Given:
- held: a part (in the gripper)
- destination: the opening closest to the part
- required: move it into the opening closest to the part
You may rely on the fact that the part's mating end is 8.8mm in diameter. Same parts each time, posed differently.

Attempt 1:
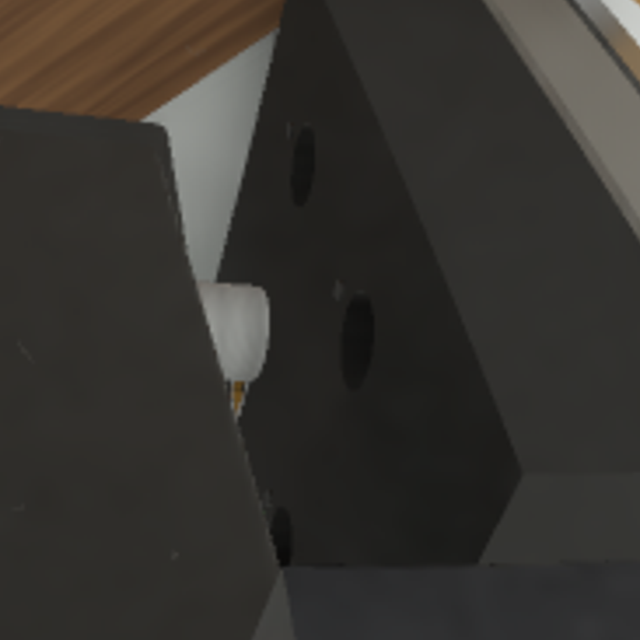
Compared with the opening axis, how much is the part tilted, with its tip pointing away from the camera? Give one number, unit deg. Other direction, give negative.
0.0
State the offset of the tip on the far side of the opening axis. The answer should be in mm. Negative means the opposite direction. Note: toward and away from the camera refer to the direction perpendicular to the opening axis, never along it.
0
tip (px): x=256, y=334
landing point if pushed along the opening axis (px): x=356, y=340

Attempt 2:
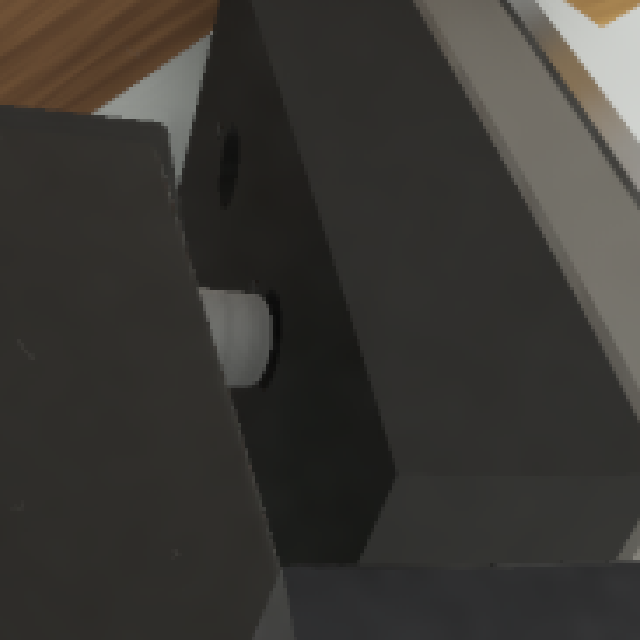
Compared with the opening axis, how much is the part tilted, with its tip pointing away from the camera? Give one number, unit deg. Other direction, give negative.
7.3
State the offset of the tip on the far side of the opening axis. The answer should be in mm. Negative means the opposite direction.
0
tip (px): x=254, y=340
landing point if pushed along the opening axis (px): x=267, y=341

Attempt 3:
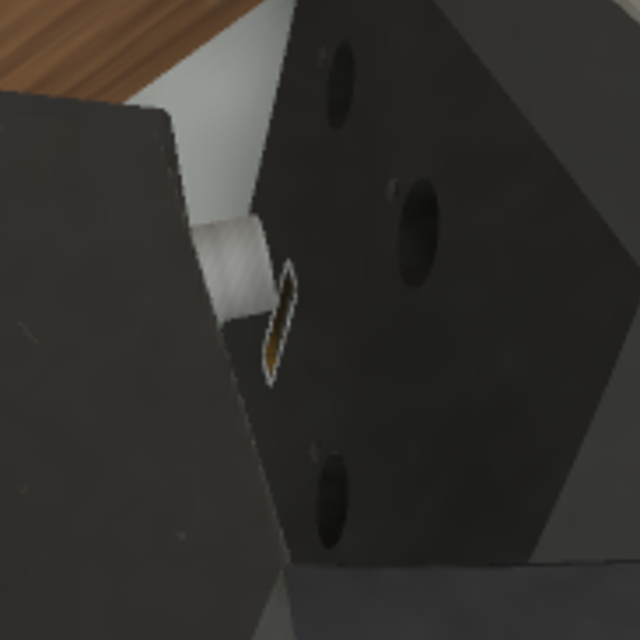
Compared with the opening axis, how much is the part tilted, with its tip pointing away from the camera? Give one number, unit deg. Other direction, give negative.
-9.5
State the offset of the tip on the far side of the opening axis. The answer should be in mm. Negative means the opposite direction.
9
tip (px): x=266, y=261
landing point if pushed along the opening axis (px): x=377, y=269
